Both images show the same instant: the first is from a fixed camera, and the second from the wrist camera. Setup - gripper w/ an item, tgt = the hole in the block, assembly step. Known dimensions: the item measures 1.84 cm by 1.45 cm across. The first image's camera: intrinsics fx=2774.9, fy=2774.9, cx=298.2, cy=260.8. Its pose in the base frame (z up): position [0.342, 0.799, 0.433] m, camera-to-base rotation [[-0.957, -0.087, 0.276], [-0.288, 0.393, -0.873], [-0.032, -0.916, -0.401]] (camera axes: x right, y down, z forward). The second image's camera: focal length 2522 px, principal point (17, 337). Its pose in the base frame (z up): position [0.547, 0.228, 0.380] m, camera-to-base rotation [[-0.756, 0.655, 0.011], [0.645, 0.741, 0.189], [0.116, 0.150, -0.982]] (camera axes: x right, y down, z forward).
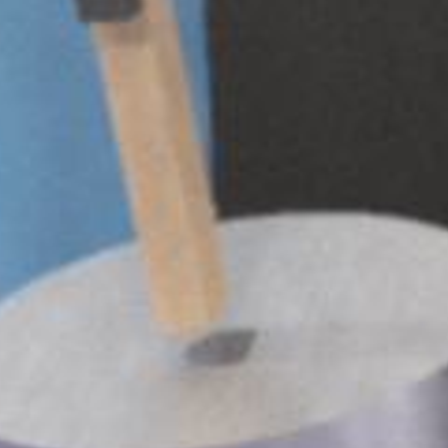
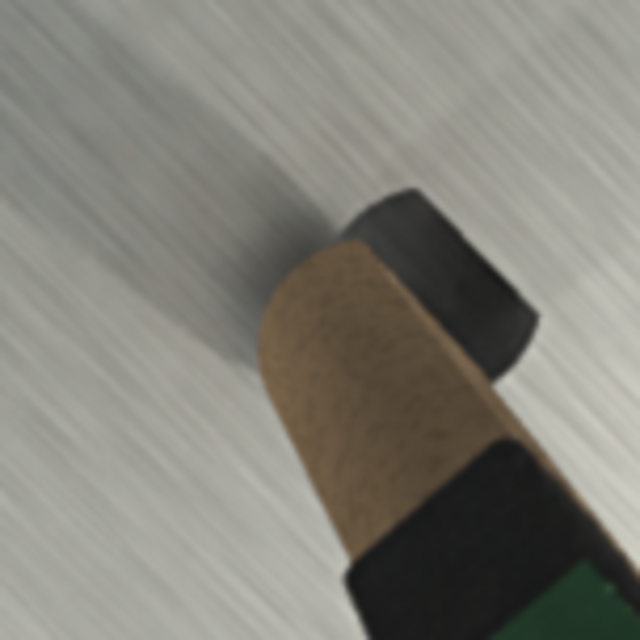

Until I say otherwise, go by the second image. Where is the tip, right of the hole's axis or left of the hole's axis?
left
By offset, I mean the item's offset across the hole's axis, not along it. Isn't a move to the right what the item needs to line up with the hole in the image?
Yes
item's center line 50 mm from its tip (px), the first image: (153, 100)
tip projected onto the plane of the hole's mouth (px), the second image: (355, 323)
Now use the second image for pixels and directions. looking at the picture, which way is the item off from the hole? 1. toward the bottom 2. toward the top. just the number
1
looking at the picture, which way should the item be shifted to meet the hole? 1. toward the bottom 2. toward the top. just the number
2
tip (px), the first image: (198, 313)
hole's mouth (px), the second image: (430, 297)
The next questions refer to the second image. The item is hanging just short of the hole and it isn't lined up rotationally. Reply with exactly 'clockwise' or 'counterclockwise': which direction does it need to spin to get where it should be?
counterclockwise
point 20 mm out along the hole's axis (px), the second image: (477, 356)
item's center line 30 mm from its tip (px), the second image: (448, 463)
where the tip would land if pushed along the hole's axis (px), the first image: (204, 343)
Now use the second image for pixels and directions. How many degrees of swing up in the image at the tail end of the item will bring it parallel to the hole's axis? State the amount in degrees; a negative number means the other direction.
+1.7
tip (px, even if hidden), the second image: (369, 345)
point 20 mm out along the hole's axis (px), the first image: (211, 262)
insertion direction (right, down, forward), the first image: [0.16, 0.91, 0.37]
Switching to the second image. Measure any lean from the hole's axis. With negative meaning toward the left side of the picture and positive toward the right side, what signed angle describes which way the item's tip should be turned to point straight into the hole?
+1.7°
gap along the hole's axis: 7.4 mm
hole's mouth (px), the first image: (227, 347)
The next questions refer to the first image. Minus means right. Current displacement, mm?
4.8 mm
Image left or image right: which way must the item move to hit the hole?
Image right
